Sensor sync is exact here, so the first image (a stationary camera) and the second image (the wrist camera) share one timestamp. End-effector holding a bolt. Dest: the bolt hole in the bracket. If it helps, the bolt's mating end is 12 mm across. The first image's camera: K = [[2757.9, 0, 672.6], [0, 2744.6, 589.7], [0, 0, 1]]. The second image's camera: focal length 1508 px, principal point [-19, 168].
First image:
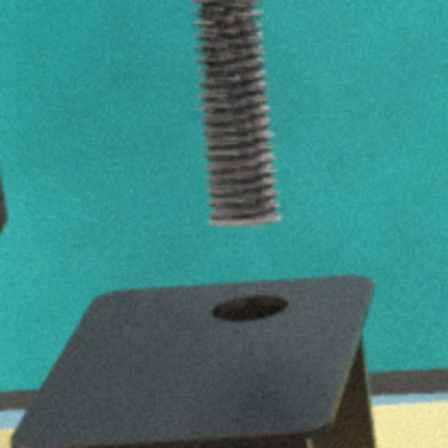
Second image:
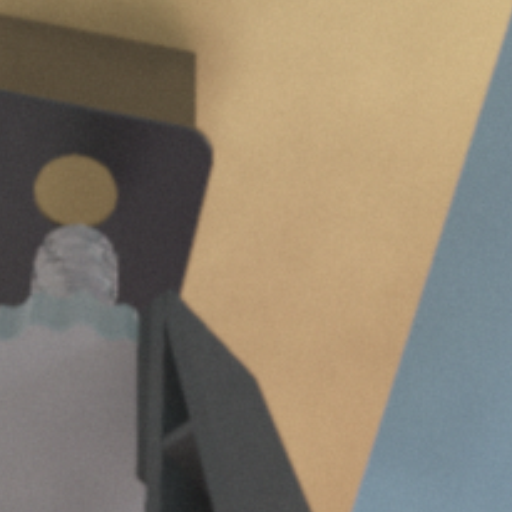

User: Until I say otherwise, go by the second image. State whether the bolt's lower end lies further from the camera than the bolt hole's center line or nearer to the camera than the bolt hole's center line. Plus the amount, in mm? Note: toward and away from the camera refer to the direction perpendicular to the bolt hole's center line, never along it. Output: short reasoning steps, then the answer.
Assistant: The second image: tip at [76, 261], bolt hole at [75, 193]
The first image: tip at [245, 222], bolt hole at [249, 308]
Let g be the gap along the axis, d the offset away from the second image's camera, and s the offset to the right in the second image
s ≈ 1.9 mm
In the second image it looks 9.9 mm out along the axis: 0.41 g + 0.91 d - 0.01 s = 9.9
In the first image it looks 14.0 mm out along the axis: 0.95 g - 0.32 d - 0.05 s = 14.0
Solving: g = 16.1 mm, d = 3.7 mm
So: 3.7 mm further
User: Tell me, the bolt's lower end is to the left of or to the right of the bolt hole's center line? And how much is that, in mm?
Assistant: 1.9 mm right
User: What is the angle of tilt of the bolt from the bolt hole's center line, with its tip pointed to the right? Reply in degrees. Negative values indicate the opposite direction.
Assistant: -1
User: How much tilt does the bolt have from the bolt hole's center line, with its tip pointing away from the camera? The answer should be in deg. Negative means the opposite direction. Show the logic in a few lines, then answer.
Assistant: If it were straight, the bolt would be seen about 27° from end-on
It's seen about 16° from end-on
Its tail end leans 27 - 16 = 11° nearer to the camera, so its tip points further from the camera
So: 11
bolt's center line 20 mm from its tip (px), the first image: [234, 99]
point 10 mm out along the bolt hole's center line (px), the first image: [241, 251]
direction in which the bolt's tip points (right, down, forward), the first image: [0.05, 0.97, 0.25]
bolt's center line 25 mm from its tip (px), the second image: [72, 313]
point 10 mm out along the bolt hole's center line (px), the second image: [70, 220]
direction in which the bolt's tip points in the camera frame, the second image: [0.08, -0.21, 0.97]
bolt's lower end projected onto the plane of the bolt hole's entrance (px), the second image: [83, 216]
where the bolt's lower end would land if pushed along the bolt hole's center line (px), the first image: [258, 314]
